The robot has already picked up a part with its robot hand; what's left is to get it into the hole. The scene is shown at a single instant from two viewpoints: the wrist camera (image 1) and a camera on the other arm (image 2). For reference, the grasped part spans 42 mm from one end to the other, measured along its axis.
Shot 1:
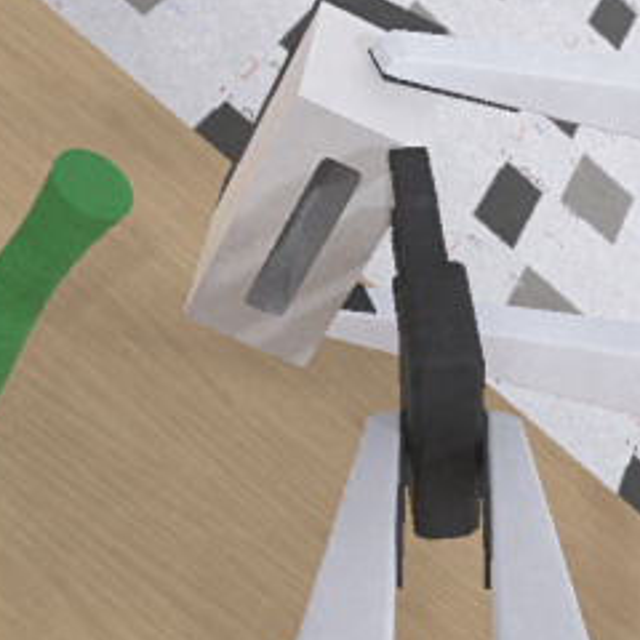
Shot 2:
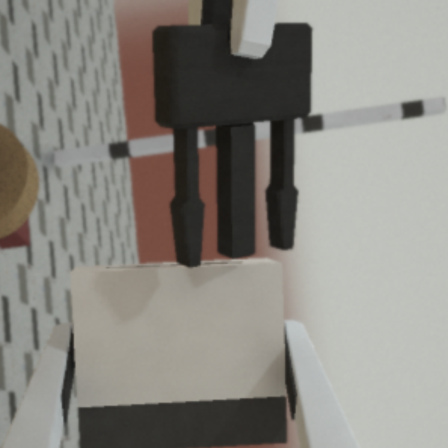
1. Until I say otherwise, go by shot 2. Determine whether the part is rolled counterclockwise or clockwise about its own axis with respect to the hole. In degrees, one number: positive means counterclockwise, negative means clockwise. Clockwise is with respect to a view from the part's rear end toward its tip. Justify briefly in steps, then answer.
Across its tip, its midline runs from (182, 265) to (286, 246)
Matched to the hole, that would run from (173, 258) to (298, 252)
So it's rolled about 27° counterclockwise
Answer: +27
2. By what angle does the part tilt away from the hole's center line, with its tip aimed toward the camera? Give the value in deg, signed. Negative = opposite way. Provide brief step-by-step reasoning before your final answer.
If it were straight, the part would be seen about 87° from end-on
It's seen about 76° from end-on
Its rear end leans 87 - 76 = 11° toward the camera, so its tip points away from the camera
Answer: -11
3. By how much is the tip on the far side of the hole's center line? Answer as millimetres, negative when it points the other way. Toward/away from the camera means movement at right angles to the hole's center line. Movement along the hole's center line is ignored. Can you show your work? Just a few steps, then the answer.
Shot 2: tip at (236, 255), hole at (174, 265)
Shot 1: tip at (409, 221), hole at (301, 240)
Let g be the gap along the axis, d the offset away from shot 2's camera, and s the offset to the right in shot 2
s ≈ 12.1 mm
In shot 2 it looks 1.3 mm out along the axis: 1.0 g + 0.06 d = 1.3
In shot 1 it looks 13.0 mm across the axis (right is positive): -0.95 d + 0.32 s = 13.0
Solving: g = 1.9 mm, d = -9.6 mm
Answer: -9.6
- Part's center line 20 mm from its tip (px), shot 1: (426, 325)
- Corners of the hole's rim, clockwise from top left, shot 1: (323, 154), (365, 173), (281, 319), (242, 302)
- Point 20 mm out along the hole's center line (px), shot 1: (280, 333)
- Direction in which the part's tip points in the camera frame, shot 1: [-0.12, -0.70, 0.71]
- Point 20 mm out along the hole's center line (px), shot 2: (170, 164)
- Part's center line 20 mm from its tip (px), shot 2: (235, 148)
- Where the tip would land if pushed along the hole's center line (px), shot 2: (236, 265)
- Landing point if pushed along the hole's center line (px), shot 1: (410, 212)
